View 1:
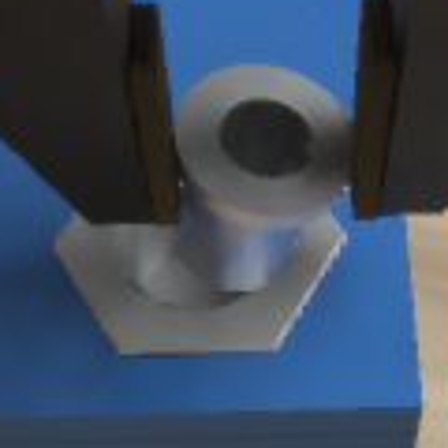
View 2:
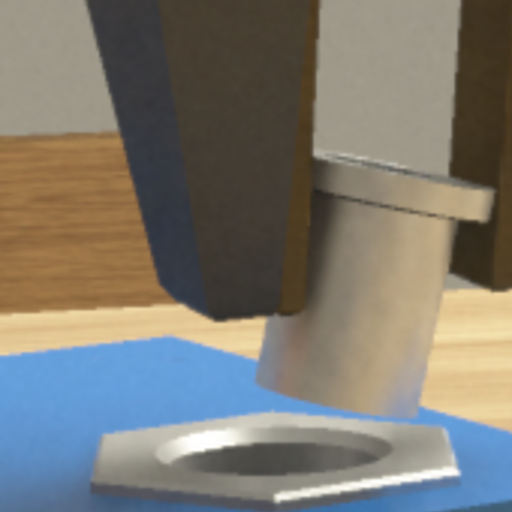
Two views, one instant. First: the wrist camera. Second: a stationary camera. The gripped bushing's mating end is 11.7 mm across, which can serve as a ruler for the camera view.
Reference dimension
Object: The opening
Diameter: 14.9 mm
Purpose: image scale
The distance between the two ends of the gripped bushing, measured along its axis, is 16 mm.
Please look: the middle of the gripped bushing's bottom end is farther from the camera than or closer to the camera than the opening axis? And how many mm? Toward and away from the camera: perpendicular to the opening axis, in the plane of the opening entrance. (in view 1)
2.9 mm closer
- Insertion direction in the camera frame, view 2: [0.02, 0.94, 0.35]
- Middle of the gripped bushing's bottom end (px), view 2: x=336, y=398
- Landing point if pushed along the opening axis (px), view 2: x=336, y=450
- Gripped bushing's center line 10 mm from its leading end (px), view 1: x=253, y=178
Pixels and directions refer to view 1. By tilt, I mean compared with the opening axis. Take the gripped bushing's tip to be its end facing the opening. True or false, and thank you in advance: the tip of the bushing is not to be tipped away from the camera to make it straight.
True
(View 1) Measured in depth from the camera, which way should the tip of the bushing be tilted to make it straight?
Toward the camera
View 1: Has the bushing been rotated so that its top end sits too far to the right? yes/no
yes
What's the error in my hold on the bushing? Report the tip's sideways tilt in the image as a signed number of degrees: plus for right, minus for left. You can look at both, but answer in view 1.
-12°
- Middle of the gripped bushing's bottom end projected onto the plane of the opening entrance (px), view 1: x=234, y=259
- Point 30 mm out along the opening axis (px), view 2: x=263, y=7
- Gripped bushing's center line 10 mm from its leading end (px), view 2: x=365, y=255
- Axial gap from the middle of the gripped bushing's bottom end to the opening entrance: 3.7 mm
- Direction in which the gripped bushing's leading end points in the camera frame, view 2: [-0.20, 0.94, 0.28]
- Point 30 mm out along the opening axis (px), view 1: x=174, y=21
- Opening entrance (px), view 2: x=273, y=450
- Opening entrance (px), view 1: x=198, y=237
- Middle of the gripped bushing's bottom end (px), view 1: x=233, y=237
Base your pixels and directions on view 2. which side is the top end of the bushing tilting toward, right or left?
right
